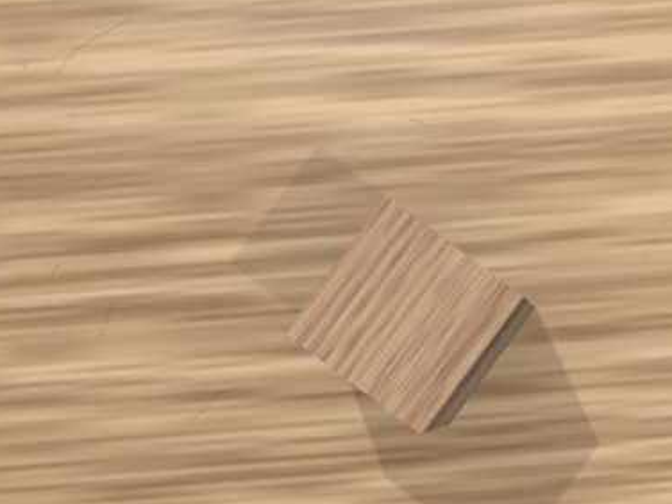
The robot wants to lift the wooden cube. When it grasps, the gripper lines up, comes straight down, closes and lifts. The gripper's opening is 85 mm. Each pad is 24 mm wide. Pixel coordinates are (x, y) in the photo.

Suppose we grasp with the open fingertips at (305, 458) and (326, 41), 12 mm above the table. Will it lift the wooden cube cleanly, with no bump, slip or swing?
No.
